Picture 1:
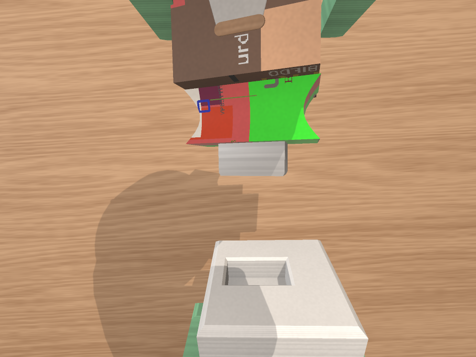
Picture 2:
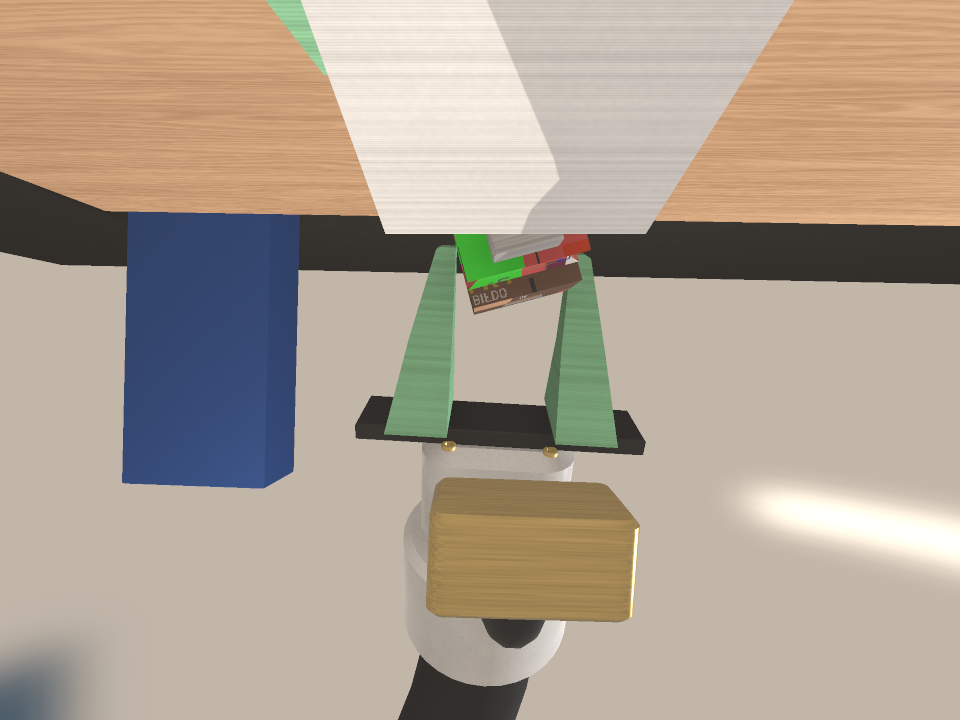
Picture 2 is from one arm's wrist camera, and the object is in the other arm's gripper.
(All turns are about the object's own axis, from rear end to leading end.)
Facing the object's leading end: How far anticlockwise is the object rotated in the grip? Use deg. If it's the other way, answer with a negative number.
18
